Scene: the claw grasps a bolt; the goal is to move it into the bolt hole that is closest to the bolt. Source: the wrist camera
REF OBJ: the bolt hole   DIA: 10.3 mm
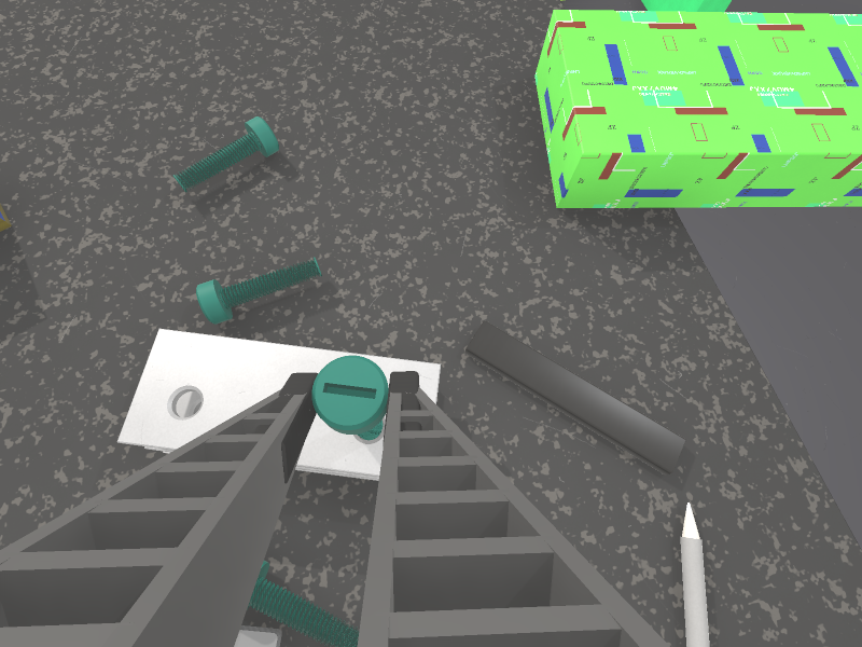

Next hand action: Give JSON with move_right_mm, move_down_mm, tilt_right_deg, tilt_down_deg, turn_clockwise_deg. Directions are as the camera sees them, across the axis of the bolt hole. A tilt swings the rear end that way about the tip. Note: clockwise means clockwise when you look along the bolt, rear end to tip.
{"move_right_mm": 0.0, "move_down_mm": -0.1, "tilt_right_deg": 0, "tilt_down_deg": 0, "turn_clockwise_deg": 0}
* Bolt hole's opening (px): [369, 426]
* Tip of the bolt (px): [369, 426]
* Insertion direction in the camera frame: [-0.04, 0.37, 0.93]
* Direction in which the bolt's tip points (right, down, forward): [-0.03, 0.37, 0.93]
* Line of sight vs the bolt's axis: 10.8 degrees
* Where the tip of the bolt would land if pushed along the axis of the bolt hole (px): [369, 426]
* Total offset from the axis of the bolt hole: 0.1 mm
